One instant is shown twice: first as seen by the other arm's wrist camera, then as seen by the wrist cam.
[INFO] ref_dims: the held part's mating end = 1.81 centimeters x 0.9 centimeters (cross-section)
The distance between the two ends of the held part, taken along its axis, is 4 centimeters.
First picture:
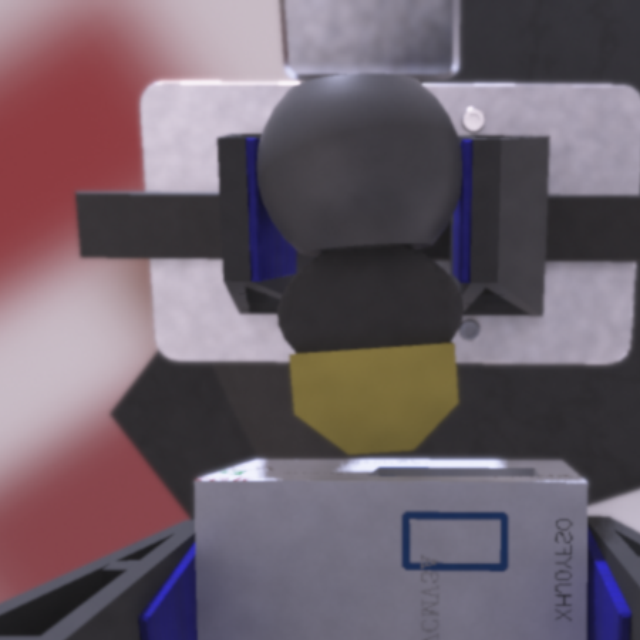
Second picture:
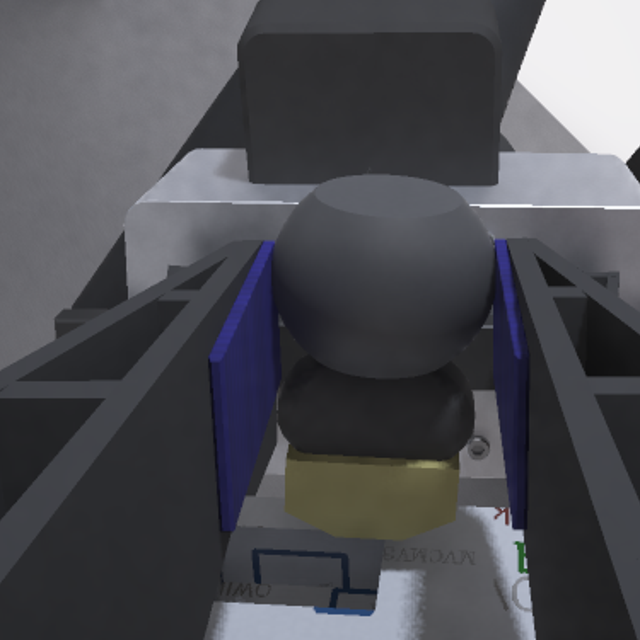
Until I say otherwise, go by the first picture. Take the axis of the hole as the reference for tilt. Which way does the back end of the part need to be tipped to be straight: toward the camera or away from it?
The back end needs to be tipped away from the camera.
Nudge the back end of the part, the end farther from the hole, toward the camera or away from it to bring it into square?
Away from it
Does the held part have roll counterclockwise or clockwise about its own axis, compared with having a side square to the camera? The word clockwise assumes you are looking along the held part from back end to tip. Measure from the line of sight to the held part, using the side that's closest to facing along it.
Clockwise
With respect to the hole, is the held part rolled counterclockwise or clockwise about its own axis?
Counterclockwise
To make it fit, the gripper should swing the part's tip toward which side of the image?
Left
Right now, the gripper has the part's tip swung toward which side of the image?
Right
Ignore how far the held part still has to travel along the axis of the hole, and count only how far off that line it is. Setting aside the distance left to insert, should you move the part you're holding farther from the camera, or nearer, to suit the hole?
Farther
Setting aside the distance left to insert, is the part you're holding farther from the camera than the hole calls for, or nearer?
Nearer
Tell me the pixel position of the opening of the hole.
(454, 471)
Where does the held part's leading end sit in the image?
(382, 450)
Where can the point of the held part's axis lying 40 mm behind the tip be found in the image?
(354, 91)
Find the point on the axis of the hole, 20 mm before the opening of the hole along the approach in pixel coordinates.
(454, 303)
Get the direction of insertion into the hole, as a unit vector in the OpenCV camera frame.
[0.00, 1.00, 0.05]
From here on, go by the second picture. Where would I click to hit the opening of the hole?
(292, 565)
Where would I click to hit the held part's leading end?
(369, 527)
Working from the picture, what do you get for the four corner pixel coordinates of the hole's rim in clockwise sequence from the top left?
(217, 525), (385, 533), (375, 610), (191, 600)
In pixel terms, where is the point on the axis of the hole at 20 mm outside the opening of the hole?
(281, 419)
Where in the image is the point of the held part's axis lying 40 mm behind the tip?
(388, 198)
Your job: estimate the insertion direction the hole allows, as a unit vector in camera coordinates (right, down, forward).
[0.00, 0.92, 0.39]
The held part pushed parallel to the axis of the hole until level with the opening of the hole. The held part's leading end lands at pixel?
(370, 545)
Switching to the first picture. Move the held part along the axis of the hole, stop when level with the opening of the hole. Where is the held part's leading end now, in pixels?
(382, 474)
